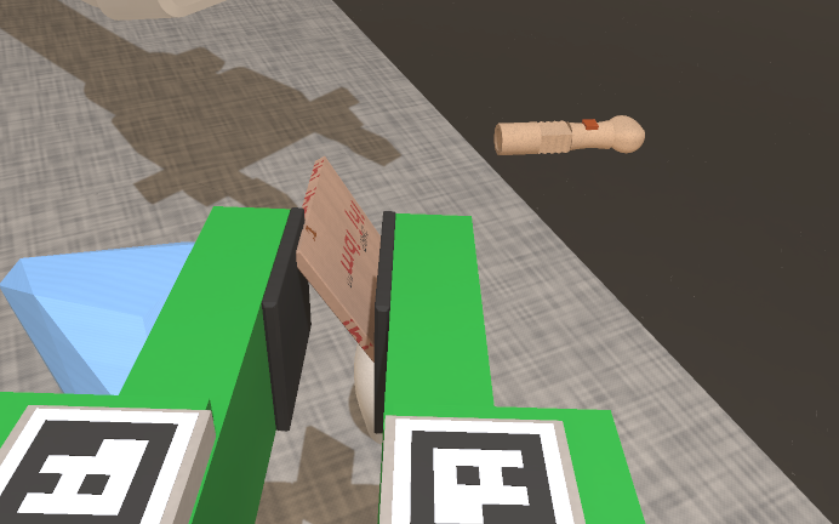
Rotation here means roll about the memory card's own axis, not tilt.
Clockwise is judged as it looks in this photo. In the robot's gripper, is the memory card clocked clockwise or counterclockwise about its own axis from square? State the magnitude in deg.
32 deg counterclockwise
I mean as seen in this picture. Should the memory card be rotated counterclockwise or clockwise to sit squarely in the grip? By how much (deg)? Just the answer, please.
32 deg clockwise
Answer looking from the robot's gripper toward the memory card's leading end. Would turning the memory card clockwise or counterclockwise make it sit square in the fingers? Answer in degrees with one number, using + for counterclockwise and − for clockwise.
-32
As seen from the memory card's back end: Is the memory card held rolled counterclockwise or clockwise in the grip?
Counterclockwise
